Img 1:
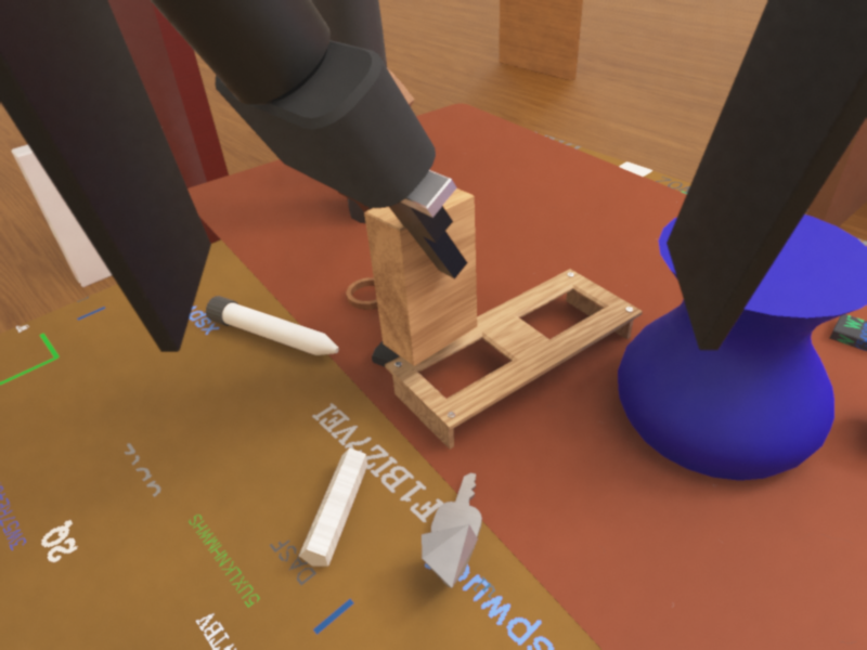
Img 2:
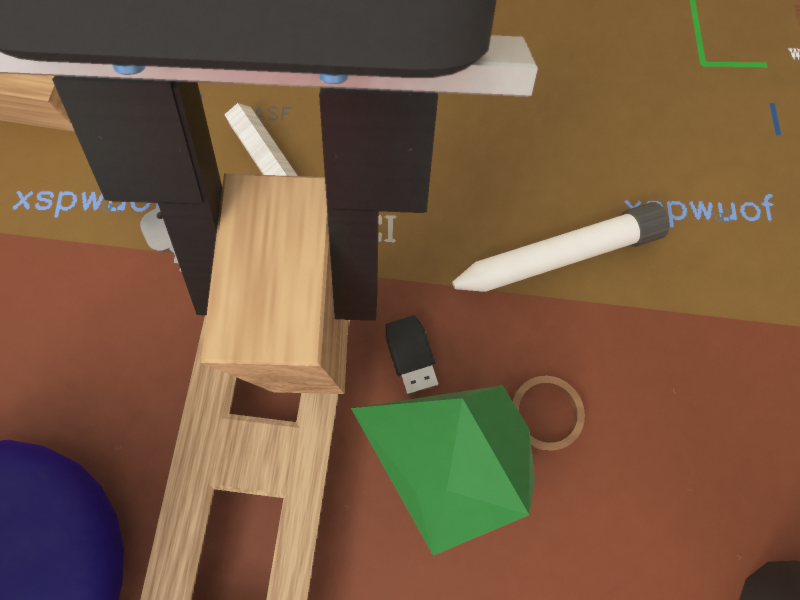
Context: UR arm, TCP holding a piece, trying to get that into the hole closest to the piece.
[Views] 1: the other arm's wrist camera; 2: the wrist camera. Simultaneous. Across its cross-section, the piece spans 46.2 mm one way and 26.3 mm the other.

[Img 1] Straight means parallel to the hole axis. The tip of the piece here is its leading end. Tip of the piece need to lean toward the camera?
No
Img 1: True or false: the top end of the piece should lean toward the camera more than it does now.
True
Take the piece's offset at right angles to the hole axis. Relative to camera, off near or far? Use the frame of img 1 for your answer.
Far
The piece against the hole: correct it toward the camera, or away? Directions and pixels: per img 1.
toward the camera
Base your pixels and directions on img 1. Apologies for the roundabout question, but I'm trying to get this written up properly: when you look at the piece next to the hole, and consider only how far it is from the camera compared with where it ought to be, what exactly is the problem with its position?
It's too far from the camera
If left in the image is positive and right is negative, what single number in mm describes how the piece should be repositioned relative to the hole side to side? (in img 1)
-18.2 mm
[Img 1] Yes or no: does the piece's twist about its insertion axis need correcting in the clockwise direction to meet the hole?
Yes
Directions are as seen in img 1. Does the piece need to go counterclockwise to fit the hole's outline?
No
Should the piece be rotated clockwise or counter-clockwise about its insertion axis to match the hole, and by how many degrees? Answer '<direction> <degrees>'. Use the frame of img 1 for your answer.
clockwise 6
